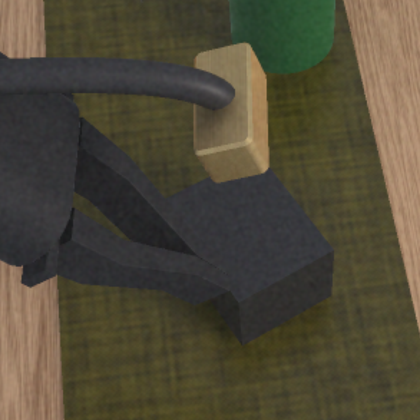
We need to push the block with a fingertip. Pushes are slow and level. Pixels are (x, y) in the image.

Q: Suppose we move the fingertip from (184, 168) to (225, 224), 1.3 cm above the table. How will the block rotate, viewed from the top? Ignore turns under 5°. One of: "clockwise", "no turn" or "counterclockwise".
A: no turn
